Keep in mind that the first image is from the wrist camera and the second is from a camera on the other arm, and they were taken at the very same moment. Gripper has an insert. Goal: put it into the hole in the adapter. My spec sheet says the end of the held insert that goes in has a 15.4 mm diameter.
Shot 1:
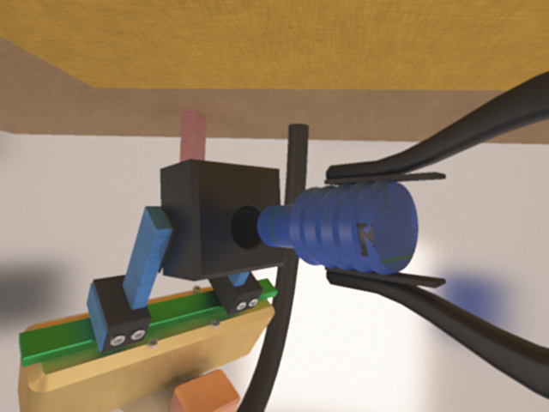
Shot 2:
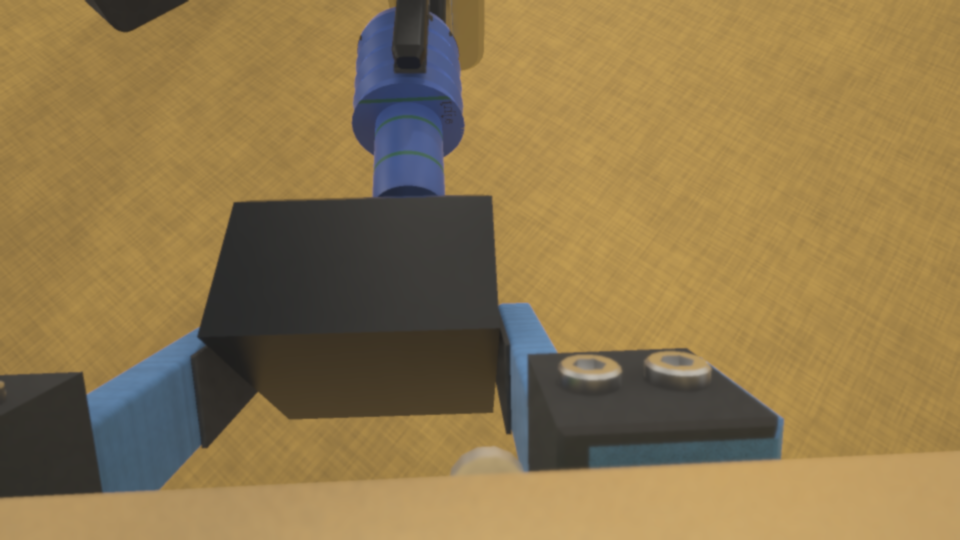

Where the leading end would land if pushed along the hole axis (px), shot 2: (407, 247)
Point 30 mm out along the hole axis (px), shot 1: (306, 225)
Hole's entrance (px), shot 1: (249, 227)
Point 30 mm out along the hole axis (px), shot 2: (399, 139)
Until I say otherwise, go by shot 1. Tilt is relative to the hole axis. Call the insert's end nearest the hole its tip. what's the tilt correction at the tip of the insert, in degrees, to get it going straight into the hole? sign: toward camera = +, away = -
+2°
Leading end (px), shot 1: (272, 225)
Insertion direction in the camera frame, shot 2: [0.03, 0.85, -0.53]
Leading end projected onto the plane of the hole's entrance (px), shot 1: (255, 226)
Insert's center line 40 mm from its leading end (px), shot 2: (408, 79)
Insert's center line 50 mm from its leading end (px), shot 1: (392, 226)
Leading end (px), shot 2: (409, 207)
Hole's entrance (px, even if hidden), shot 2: (391, 247)
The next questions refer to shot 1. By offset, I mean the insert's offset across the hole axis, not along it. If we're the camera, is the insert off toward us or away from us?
away from us
